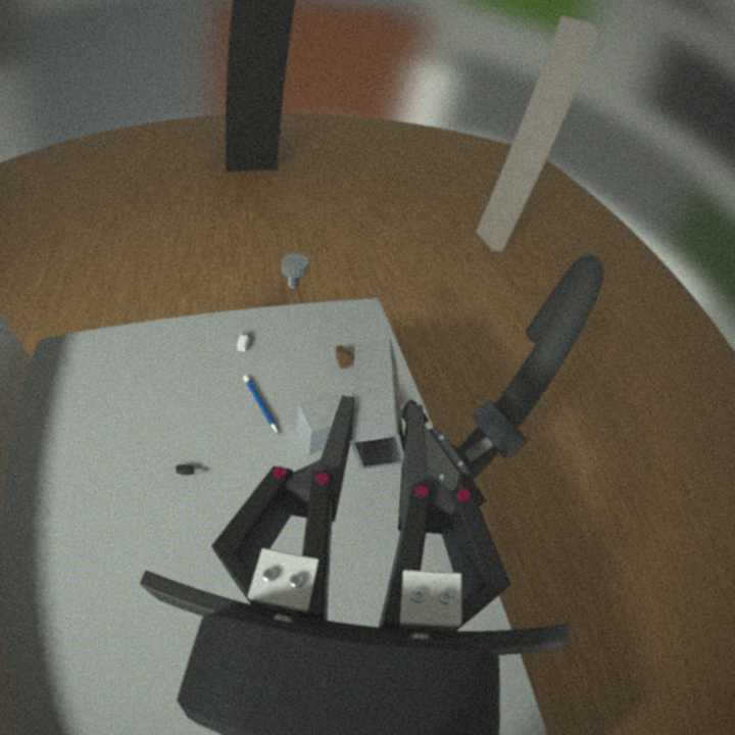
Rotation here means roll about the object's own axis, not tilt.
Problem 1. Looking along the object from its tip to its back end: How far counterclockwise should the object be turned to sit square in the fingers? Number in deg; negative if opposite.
16.6
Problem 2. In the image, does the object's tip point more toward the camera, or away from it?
away
